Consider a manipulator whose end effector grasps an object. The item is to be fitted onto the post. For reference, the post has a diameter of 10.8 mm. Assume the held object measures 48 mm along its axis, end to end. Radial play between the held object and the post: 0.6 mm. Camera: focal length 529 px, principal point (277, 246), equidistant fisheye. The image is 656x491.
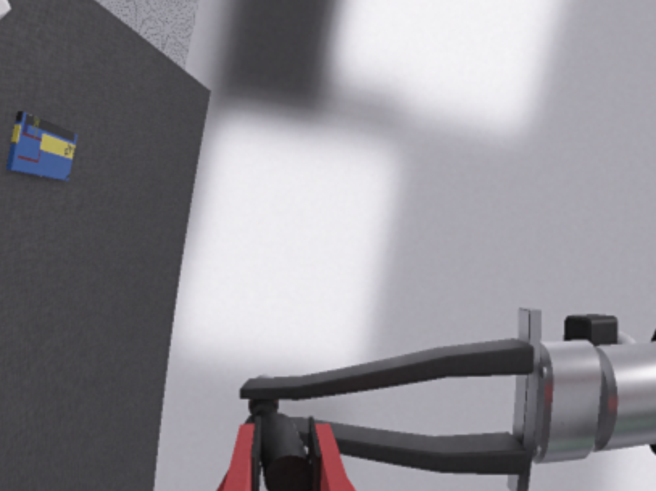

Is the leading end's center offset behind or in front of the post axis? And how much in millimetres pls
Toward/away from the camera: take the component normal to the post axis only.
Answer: 0.4 mm in front
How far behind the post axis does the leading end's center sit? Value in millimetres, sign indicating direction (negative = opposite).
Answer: -0.4
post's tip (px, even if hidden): (261, 423)
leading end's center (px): (275, 431)
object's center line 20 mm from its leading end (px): (280, 448)
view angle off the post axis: 16.7 degrees
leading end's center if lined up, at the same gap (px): (260, 431)
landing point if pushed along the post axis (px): (275, 423)
